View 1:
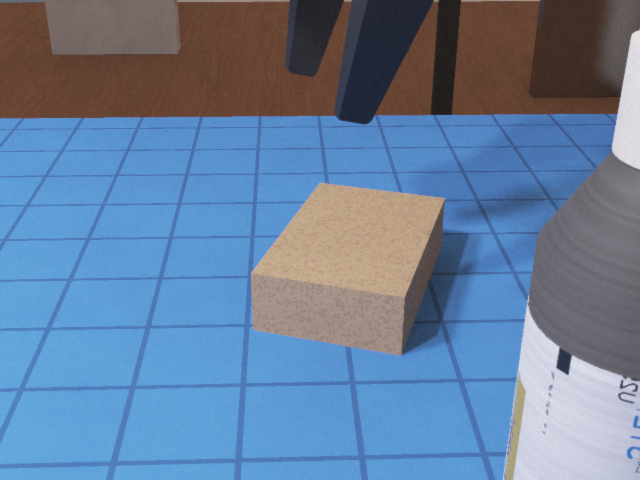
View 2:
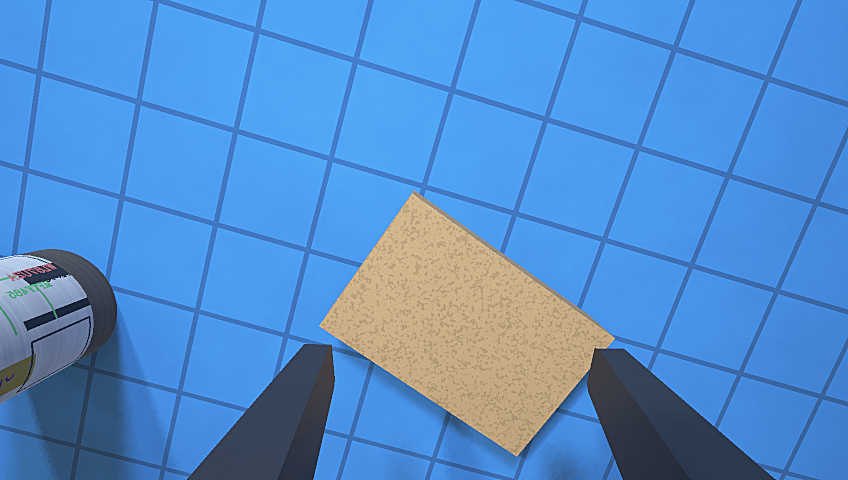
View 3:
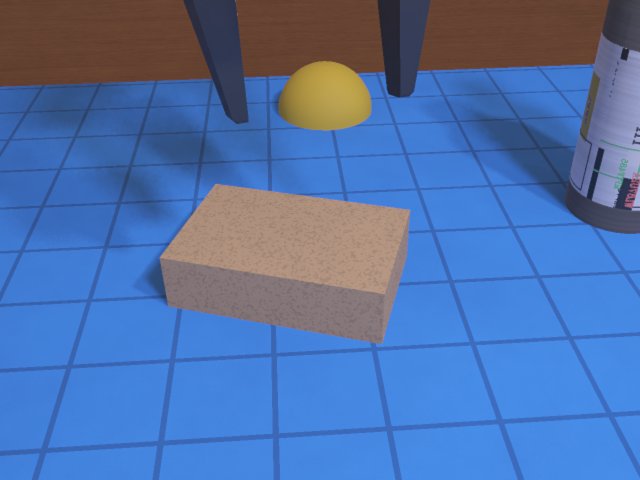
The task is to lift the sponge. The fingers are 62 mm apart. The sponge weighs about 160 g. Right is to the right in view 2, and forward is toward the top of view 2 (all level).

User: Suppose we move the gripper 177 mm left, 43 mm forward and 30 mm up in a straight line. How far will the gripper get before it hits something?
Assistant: All the way
